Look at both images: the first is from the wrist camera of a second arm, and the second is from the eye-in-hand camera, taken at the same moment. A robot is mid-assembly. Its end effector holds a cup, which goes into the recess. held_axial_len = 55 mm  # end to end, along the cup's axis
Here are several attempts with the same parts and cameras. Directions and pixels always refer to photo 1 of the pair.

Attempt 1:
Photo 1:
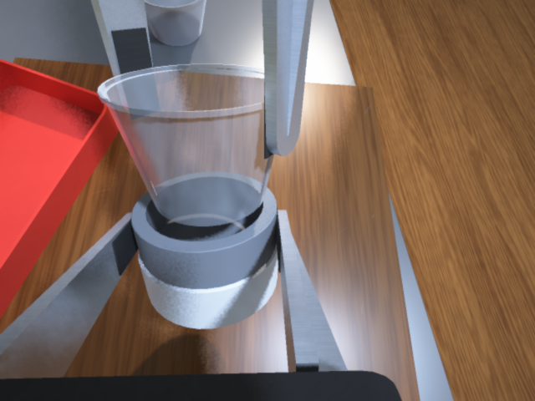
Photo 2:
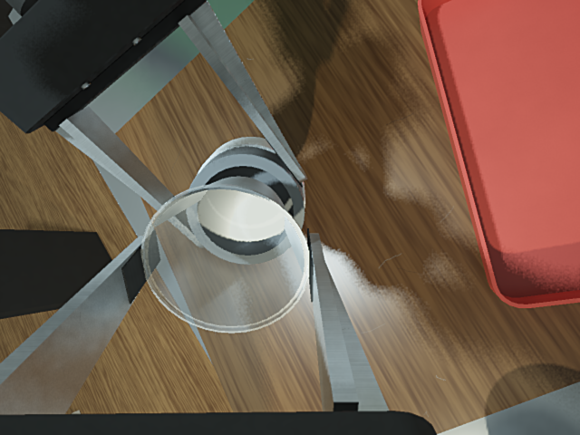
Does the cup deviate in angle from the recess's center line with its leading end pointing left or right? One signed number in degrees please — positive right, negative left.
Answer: -0.3

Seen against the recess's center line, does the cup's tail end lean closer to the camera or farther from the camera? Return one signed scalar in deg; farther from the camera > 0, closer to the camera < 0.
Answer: -0.1

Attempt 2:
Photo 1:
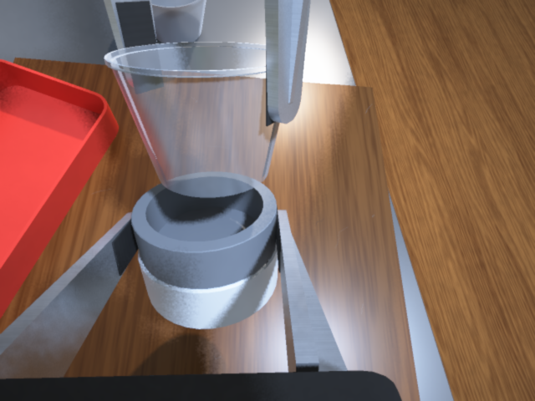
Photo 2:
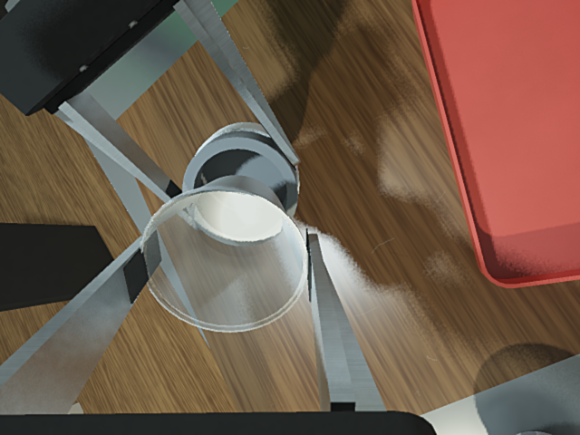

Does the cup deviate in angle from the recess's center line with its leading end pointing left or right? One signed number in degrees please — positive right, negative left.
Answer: -0.5

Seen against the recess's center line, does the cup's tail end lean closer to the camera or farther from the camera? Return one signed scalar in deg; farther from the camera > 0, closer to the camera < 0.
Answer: +1.0

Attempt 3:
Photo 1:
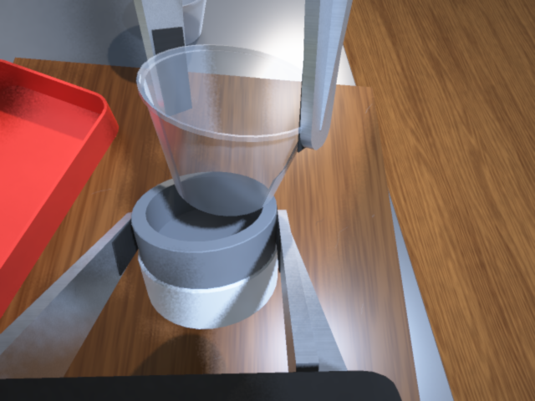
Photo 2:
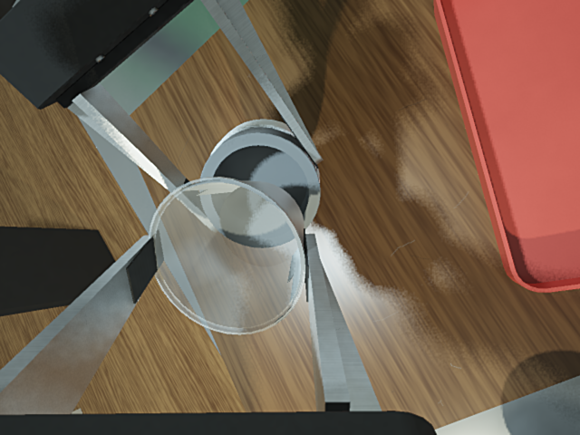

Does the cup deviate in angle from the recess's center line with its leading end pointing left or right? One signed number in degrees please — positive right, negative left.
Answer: -6.2

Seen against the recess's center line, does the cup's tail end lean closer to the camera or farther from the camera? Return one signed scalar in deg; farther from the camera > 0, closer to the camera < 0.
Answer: -13.8
